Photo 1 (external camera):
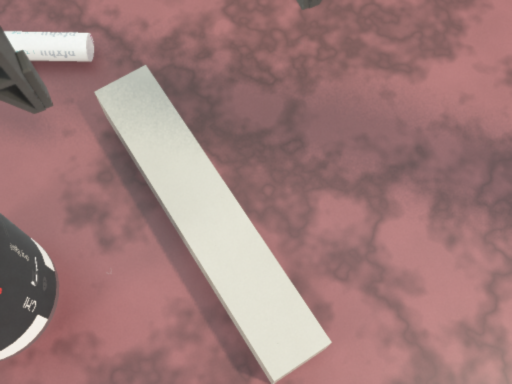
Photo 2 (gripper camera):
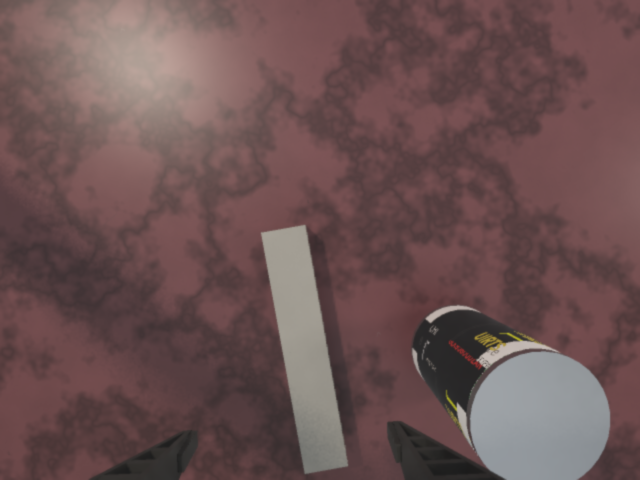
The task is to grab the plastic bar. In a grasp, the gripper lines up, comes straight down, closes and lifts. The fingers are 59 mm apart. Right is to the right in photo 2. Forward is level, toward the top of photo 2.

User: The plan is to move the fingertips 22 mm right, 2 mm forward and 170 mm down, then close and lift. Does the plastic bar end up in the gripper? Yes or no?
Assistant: No

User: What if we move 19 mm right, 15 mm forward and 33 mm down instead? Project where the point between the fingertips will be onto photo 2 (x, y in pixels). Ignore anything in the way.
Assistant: [345, 353]
